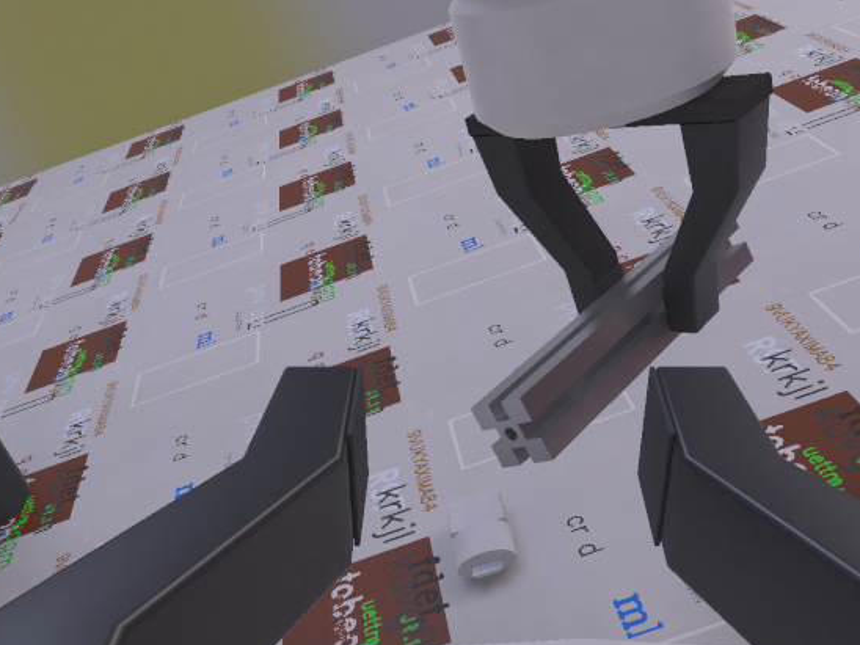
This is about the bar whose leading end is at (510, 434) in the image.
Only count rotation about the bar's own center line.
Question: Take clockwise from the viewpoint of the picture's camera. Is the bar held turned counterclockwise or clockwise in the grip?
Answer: Counterclockwise
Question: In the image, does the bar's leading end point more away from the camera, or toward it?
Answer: Toward
